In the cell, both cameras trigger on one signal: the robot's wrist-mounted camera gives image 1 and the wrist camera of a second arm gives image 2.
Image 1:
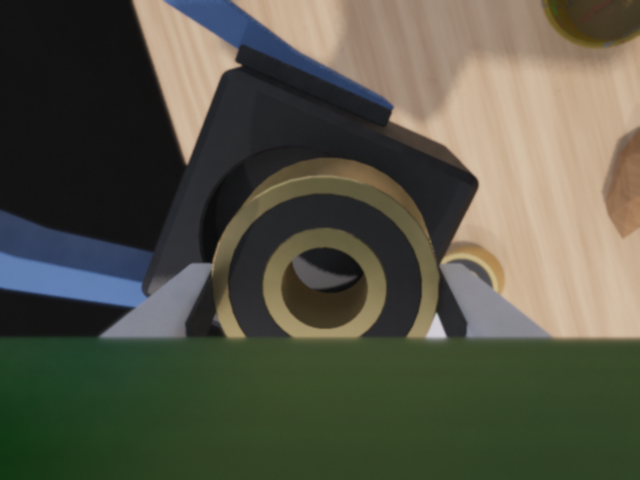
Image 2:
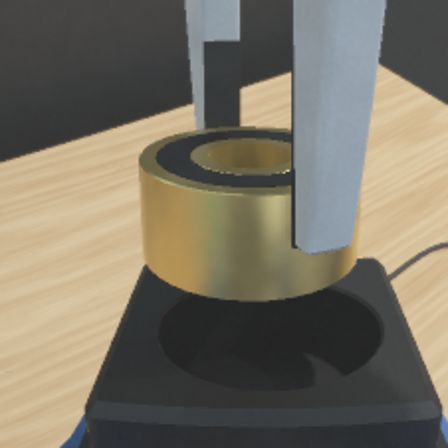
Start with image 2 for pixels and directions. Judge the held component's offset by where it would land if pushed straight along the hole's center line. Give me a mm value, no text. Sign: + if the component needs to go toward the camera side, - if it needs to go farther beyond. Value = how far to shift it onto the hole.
7.7

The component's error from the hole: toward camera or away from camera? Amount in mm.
Away from camera, 7.7 mm.

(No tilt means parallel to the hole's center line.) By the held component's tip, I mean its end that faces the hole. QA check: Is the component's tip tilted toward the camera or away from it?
The tip is tilted 2.1° away from the camera.

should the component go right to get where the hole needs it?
yes

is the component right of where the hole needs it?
no
